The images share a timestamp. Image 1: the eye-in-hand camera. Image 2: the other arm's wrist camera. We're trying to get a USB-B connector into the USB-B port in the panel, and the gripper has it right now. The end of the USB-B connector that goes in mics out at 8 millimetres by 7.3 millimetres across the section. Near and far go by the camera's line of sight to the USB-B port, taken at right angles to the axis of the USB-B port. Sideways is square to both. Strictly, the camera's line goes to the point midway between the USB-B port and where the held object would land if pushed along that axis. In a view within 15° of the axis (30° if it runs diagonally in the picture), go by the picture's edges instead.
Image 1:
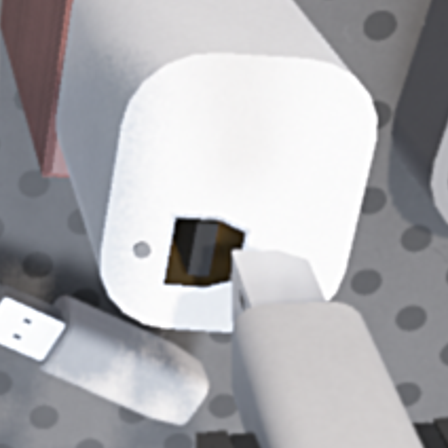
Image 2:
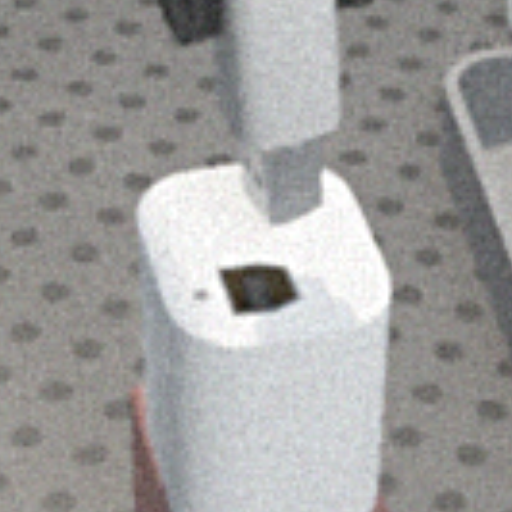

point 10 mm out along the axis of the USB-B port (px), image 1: (228,305)
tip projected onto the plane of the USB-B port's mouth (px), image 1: (243,233)
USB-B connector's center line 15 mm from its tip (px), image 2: (277,93)

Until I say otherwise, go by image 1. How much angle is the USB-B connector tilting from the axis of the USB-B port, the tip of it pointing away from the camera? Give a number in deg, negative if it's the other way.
2

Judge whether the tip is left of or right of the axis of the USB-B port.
right

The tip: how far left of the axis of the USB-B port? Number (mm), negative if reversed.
-5
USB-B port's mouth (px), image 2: (259,287)
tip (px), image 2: (285,201)

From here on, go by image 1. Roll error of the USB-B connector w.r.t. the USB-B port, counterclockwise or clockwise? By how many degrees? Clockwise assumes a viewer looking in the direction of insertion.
9 deg counterclockwise
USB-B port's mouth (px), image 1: (204,253)

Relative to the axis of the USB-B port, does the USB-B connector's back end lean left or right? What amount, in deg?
4 deg left

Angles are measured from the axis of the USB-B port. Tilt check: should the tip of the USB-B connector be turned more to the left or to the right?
left
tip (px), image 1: (269,283)
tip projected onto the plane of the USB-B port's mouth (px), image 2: (284,268)
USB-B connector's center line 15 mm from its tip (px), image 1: (302,372)
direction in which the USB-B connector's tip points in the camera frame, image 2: [-0.01, 0.74, 0.68]
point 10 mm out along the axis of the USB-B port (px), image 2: (260,218)

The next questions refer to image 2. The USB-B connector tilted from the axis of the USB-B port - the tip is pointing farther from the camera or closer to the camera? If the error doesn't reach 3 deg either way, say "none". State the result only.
none
